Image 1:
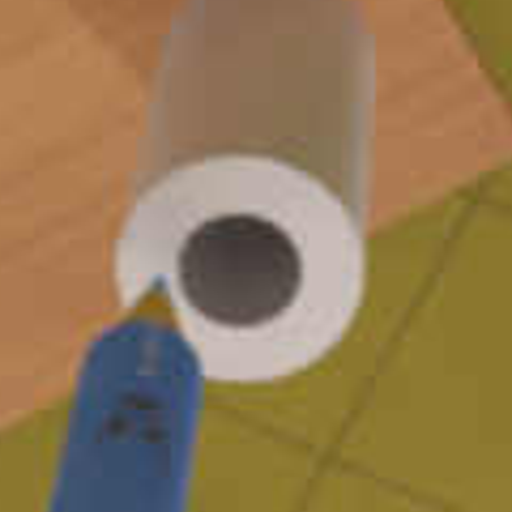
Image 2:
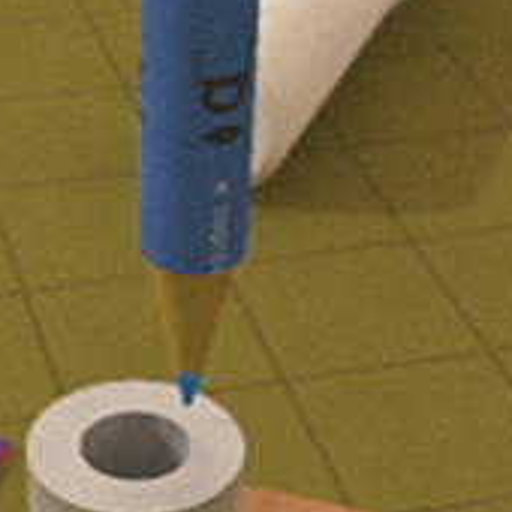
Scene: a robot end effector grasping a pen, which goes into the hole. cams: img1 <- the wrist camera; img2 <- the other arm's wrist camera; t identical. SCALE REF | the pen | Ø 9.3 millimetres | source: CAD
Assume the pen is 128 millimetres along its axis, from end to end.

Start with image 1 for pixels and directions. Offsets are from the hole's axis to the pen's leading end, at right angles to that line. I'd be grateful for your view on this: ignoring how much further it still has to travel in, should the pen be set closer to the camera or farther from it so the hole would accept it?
closer
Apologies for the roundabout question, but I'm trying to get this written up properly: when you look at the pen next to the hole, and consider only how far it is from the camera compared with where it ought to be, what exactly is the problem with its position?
It's too far from the camera
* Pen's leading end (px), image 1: (160, 280)
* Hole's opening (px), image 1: (239, 271)
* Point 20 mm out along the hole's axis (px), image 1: (223, 387)
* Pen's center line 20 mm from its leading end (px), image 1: (138, 397)
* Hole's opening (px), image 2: (135, 445)
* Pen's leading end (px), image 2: (187, 403)
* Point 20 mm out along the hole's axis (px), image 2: (136, 254)
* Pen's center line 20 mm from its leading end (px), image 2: (193, 211)
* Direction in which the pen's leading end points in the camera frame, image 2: [0.00, 0.77, 0.64]
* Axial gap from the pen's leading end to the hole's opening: 1.8 mm
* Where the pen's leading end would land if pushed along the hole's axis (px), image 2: (187, 418)
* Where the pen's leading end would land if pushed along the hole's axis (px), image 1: (161, 270)
